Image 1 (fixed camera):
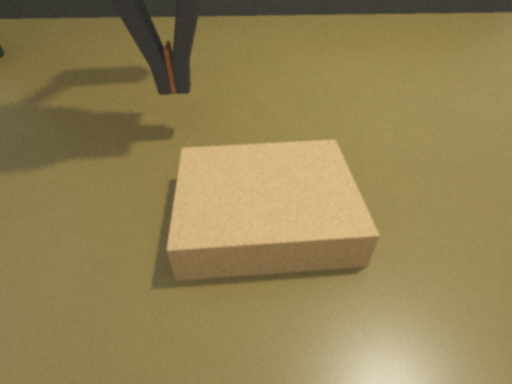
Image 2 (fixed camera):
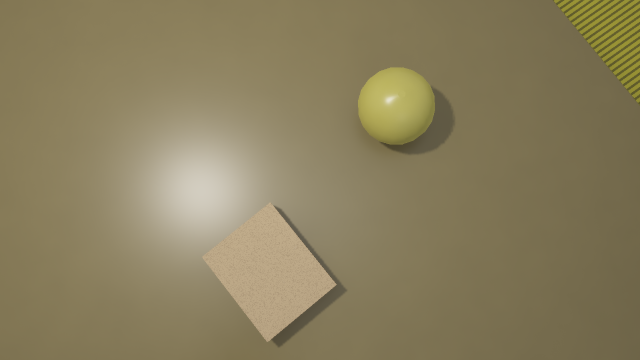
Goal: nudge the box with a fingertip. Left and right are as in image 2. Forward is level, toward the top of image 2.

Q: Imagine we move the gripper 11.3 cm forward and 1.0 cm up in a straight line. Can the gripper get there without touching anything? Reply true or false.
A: true
